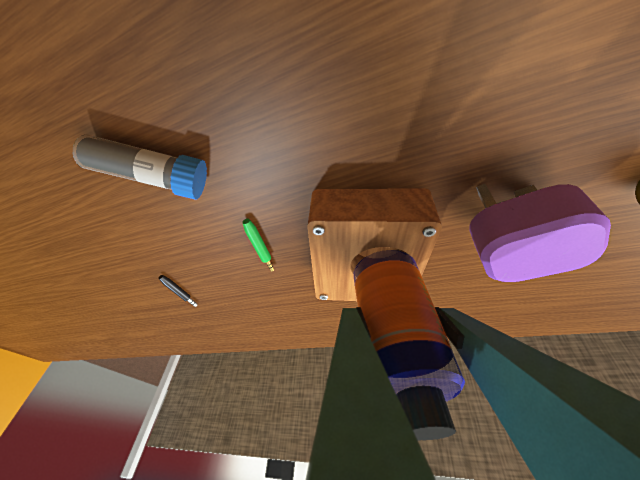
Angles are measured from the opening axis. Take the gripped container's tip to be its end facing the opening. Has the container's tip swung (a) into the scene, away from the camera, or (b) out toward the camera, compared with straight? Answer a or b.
a
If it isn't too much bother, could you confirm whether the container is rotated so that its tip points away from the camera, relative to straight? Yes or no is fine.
Yes
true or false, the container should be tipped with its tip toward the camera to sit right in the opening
true
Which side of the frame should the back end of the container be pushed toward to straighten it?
Left
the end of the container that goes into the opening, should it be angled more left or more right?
right
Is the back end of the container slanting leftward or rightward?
It slants rightward.
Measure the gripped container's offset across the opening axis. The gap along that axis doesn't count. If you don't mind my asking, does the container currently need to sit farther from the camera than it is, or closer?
farther
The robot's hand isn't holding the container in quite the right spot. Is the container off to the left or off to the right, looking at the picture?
It's off to the right.
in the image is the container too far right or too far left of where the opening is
too far right
